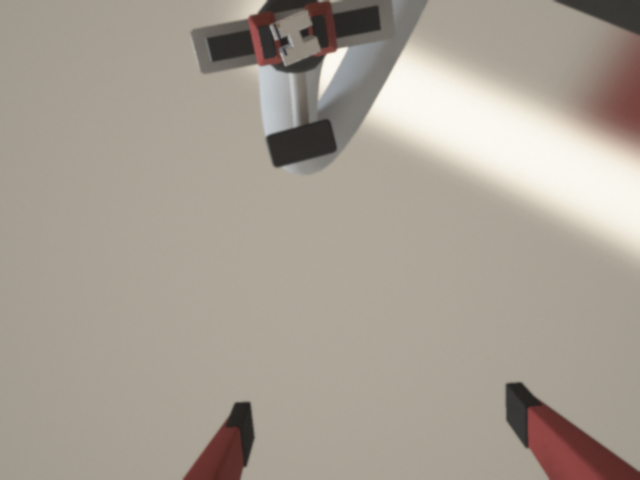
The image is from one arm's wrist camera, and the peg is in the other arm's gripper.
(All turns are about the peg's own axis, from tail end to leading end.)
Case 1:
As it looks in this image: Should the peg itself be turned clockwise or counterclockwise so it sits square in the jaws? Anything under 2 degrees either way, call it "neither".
Clockwise
